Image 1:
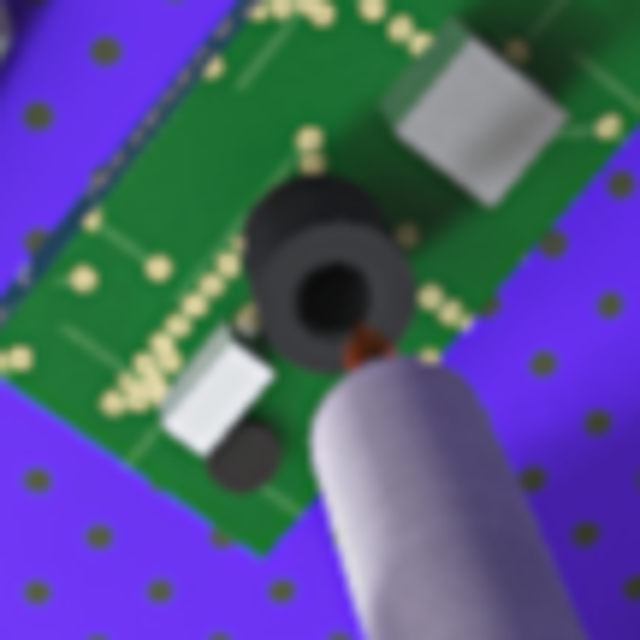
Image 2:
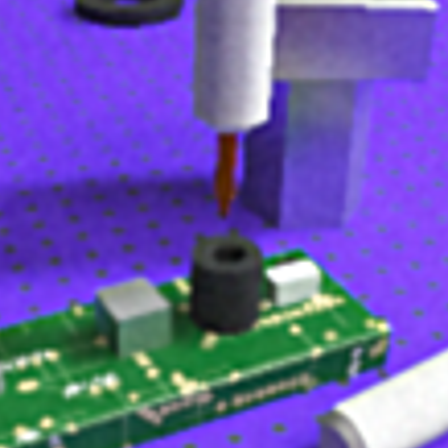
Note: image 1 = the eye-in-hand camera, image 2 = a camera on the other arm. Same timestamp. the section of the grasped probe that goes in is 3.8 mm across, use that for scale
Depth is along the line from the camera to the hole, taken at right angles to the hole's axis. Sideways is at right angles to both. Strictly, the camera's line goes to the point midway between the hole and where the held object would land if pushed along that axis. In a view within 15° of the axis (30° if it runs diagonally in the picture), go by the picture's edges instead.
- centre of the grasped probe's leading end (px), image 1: (359,325)
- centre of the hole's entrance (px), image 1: (337,300)
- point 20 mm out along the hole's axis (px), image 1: (376,398)
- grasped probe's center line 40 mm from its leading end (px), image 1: (453,582)
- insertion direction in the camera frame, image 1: [0.00, -0.47, 0.88]
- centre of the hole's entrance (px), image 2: (227,252)
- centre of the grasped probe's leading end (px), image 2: (223,219)
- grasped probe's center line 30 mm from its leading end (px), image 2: (231,52)
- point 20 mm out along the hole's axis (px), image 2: (231,148)
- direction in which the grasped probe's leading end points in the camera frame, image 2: [-0.04, 0.78, 0.63]
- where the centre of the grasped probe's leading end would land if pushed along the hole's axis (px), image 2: (222,252)
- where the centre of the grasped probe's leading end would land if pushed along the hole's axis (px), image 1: (346,295)

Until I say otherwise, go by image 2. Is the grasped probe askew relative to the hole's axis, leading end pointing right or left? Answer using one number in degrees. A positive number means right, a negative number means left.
-1

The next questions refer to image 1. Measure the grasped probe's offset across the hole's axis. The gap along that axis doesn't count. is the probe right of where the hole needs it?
yes

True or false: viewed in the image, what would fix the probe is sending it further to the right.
False
